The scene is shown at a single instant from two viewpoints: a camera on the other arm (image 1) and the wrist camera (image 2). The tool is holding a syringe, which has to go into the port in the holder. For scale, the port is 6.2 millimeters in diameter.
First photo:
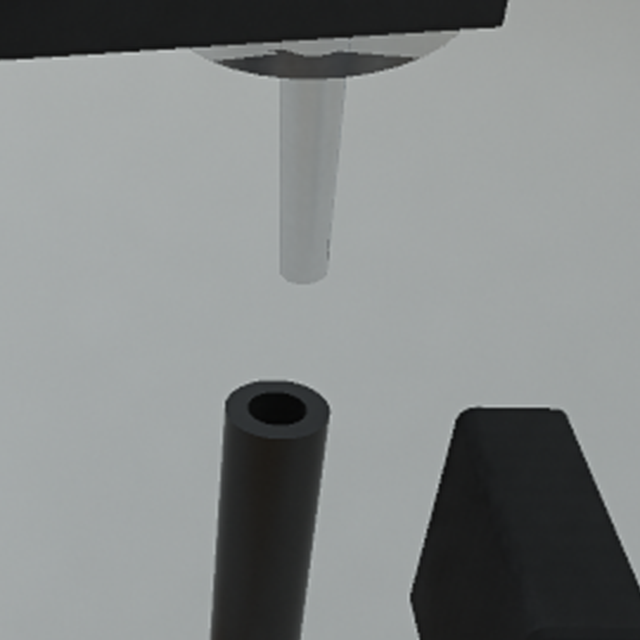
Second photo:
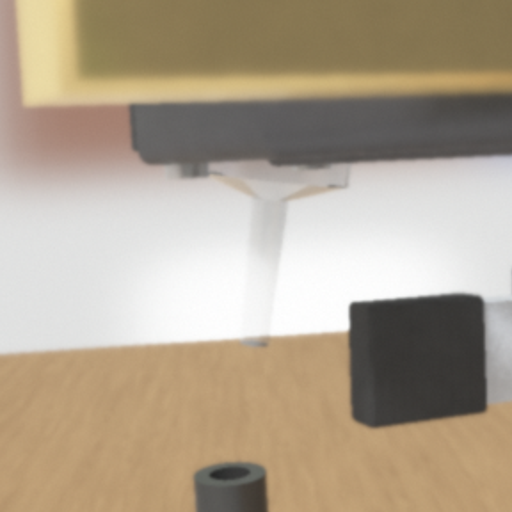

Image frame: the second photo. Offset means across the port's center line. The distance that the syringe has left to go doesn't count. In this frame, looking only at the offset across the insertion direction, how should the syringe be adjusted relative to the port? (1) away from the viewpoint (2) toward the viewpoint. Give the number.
2
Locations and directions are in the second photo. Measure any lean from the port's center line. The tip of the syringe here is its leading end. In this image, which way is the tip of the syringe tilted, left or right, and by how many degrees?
Left, 10 degrees
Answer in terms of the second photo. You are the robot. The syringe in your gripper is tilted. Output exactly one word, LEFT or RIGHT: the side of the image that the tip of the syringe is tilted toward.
LEFT
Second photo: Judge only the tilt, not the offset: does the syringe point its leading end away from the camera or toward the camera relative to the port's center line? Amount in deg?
away, 1 degree
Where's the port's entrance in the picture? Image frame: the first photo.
(277, 408)
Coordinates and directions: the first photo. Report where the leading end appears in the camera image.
(303, 269)
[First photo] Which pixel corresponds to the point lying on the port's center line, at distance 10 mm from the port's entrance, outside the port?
(285, 323)
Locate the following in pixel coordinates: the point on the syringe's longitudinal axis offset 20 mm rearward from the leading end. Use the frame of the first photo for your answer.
(313, 61)
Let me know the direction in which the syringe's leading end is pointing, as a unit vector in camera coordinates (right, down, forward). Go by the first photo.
[0.08, 0.64, 0.77]
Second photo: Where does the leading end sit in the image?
(254, 343)
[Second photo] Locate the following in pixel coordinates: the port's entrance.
(229, 473)
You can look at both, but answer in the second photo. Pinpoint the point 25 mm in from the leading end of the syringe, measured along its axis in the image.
(272, 178)
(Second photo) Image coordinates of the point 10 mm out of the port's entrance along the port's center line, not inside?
(225, 407)
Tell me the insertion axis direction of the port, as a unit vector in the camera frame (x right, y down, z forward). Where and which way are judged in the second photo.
[0.06, 1.00, 0.04]
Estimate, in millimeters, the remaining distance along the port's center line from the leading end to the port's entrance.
18.7 mm
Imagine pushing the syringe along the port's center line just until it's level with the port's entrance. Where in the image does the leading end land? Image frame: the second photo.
(262, 466)
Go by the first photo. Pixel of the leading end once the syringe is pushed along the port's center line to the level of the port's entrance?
(285, 438)
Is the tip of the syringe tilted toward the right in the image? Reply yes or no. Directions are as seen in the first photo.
yes
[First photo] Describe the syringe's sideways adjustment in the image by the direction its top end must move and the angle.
Right, 3°
